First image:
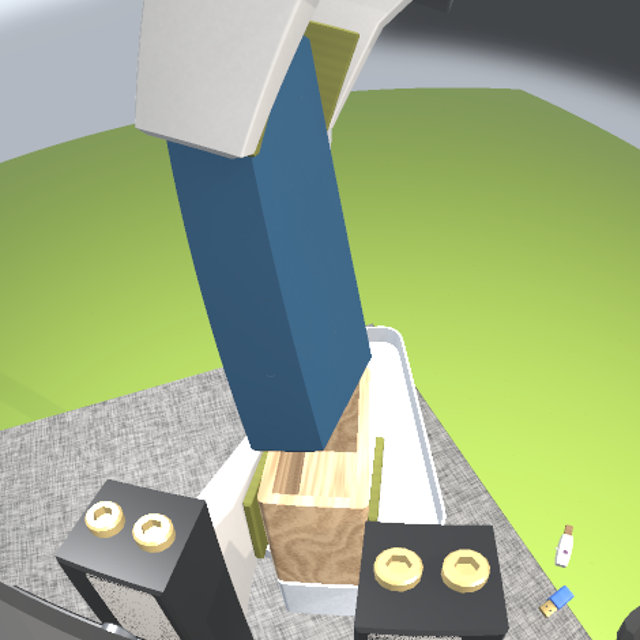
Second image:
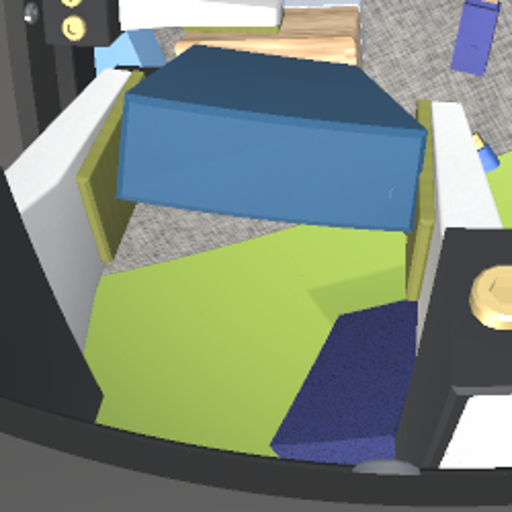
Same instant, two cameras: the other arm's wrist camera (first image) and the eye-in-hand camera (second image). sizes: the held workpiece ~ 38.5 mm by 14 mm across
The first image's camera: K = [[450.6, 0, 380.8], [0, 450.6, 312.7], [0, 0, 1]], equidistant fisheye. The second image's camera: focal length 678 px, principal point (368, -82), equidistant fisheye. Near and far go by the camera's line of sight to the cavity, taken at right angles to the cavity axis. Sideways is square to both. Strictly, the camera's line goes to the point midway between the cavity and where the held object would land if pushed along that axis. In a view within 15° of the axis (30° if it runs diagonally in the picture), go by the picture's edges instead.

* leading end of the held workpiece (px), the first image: (321, 401)
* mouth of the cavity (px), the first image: (322, 424)
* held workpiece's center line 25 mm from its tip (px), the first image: (292, 286)
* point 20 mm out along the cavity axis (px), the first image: (319, 342)
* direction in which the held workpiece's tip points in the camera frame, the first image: [0.18, 0.94, 0.29]
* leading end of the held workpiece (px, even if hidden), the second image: (272, 83)
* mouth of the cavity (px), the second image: (265, 78)
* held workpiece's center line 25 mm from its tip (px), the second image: (271, 101)
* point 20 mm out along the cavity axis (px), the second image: (250, 111)
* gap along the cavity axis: 4.4 mm
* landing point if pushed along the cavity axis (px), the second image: (275, 77)
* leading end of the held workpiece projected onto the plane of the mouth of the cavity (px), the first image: (321, 417)

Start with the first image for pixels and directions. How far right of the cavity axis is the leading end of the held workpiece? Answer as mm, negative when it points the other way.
0.0

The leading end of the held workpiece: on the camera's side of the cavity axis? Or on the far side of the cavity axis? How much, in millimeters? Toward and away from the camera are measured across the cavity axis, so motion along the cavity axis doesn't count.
2.3 mm to the far side

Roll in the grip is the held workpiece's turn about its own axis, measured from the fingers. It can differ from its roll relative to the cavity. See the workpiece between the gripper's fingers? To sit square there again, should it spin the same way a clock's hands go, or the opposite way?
It should spin the opposite way to a clock's hands, by 3°.

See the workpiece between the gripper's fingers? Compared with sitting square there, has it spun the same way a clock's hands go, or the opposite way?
It has spun the same way as a clock's hands, by 3°.

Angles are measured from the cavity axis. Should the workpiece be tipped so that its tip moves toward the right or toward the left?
Its tip should move toward the left.

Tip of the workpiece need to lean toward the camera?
No

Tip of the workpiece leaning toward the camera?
Yes

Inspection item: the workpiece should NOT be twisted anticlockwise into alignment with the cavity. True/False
False

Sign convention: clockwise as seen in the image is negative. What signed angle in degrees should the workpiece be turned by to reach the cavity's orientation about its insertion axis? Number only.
11

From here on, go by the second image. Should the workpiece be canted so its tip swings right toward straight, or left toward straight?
Right
